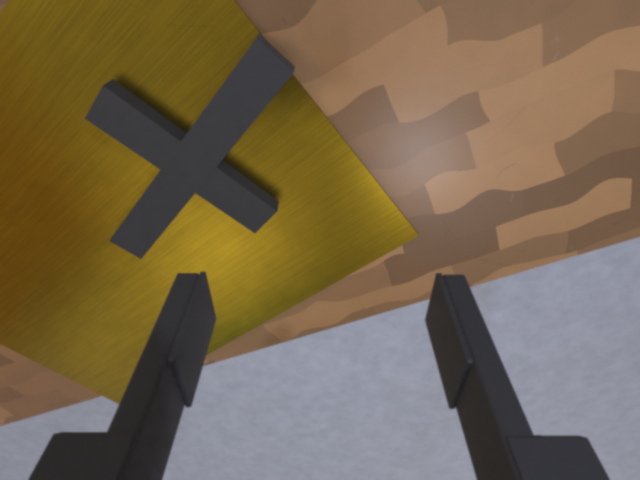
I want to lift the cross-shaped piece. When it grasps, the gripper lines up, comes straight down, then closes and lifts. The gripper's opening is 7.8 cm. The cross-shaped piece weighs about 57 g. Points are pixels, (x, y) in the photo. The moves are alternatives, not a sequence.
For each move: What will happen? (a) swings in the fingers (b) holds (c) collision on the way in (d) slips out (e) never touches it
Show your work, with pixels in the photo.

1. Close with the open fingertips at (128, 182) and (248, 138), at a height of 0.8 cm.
Way in: a finger hits the cross-shaped piece at (239, 119).
Answer: c

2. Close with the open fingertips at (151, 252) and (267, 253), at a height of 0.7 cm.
Way in: a finger hits the cross-shaped piece at (147, 251).
Answer: c
